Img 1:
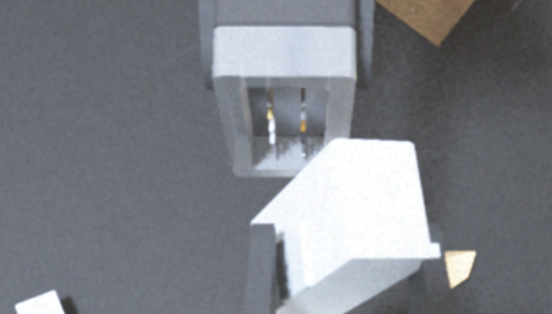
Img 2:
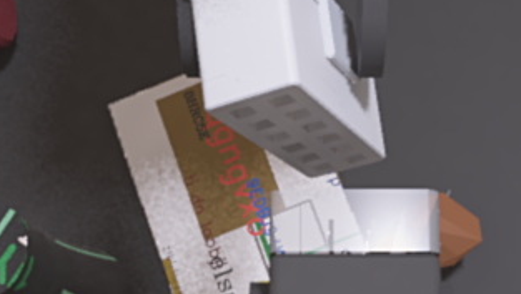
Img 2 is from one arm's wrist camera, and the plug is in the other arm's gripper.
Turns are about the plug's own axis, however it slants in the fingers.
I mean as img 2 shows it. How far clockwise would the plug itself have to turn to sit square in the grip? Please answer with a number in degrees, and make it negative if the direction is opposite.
22.6
